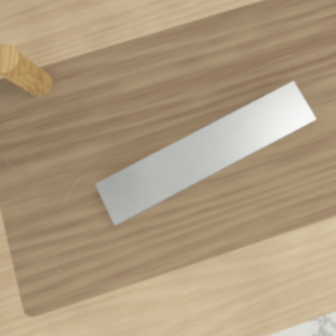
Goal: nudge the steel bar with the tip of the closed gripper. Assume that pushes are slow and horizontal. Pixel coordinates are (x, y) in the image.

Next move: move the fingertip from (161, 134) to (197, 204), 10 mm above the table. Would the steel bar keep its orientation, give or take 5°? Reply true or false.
false
